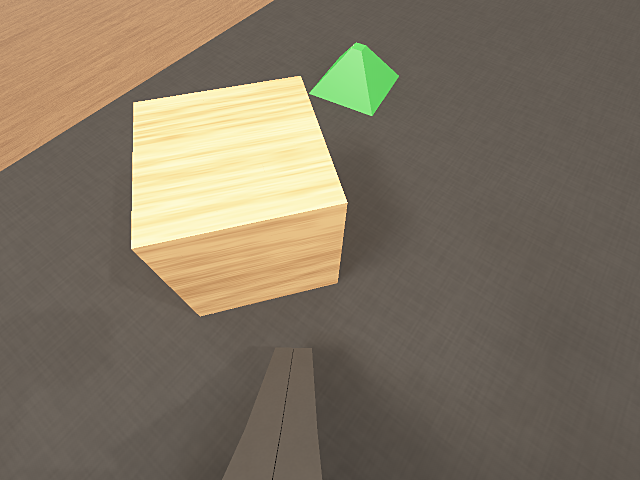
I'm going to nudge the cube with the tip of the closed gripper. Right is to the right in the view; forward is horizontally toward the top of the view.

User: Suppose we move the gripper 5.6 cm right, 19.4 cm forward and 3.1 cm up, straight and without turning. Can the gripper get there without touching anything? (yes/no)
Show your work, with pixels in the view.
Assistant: Path of the gripper's tip: [294, 358] to [399, 3]
Height above the table: 1.5 cm to 4.6 cm
After 3.3 cm, a finger hits the cube at [301, 266].
Answer: no
